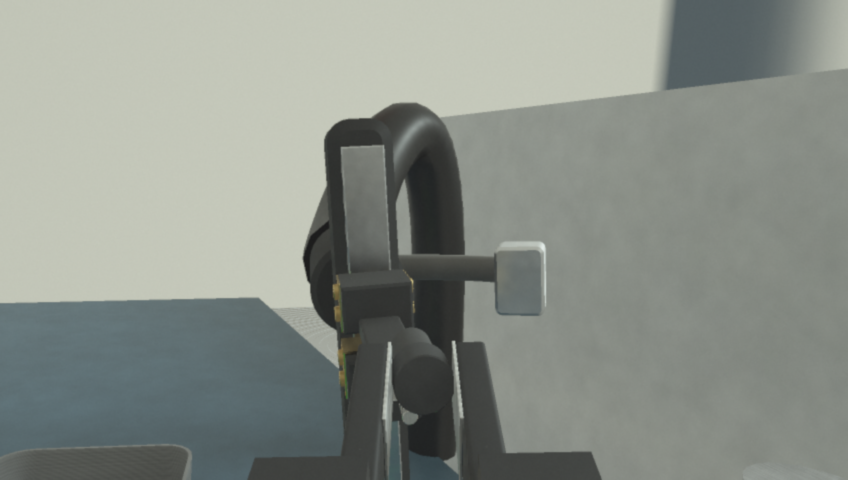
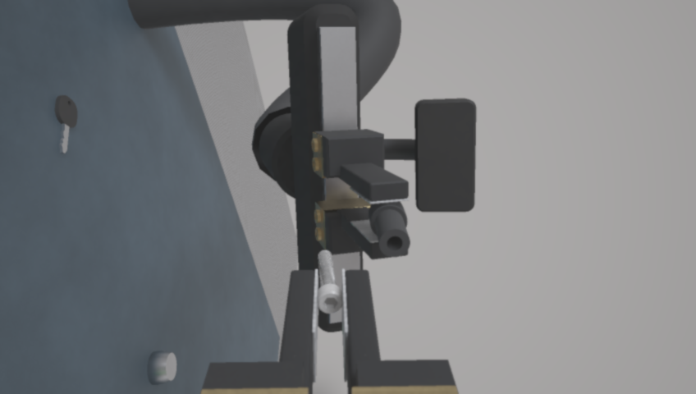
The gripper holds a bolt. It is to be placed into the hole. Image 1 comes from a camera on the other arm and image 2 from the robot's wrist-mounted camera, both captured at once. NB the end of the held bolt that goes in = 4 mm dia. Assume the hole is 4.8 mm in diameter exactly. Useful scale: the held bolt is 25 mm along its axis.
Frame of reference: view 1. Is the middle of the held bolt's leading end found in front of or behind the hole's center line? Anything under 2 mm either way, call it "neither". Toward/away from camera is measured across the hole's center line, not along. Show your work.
View 1: tip at [410, 417], hole at [410, 346]
View 2: tip at [324, 256], hole at [394, 243]
Let g be the gap along the axis, d the offset away from view 1's camera, and s the offset to the right in view 1
s ≈ -5.2 mm
In view 1 it looks -16.3 mm out along the axis: 0.33 g - 0.94 d - 0.05 s = -16.3
In view 2 it looks -20.0 mm across the axis (right is positive): -0.87 d + 0.5 s = -20.0
Solving: g = 6.8 mm, d = 20.0 mm
Answer: behind
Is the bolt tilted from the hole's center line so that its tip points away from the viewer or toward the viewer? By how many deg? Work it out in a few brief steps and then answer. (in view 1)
Tip at [410, 417]
10 mm back along its center line: [405, 399]
If it were straight, that would be at [405, 401]
The difference has a component of 2.1 px toward the viewer
At about 3.54 px/mm, that's 2.1 / 3.54 = 0.6 mm
Its tail end leans asin(0.6 / 10) = 3° that way, so its tip points away from the viewer
Answer: away, 3 degrees
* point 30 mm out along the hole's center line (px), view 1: [398, 313]
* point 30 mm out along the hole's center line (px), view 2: [409, 297]
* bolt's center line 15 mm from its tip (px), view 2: [328, 282]
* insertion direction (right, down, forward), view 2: [-0.03, -0.35, 0.94]
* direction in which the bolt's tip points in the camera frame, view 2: [-0.10, -0.35, 0.93]
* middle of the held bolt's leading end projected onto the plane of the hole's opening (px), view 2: [325, 244]
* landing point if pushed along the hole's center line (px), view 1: [413, 430]
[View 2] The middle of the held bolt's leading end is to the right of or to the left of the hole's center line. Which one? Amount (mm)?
left, 20.6 mm
